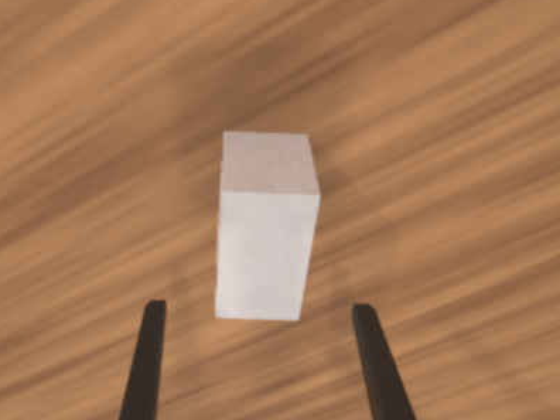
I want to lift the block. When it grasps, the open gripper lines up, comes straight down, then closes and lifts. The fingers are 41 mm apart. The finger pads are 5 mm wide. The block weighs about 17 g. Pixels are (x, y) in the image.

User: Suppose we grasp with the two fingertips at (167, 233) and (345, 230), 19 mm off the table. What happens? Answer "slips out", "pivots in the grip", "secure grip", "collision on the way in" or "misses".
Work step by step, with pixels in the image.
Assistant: Way in: clear.
The fingers overlap it by 4 mm from their tips.
Width at the pads: 20 mm
Once gripped, the pads press on it head-on.
Weight: about 17 g
Center of mass: (261, 226), 5 mm horizontally from the middle of where it's gripped
The pads can hold that.
Answer: secure grip
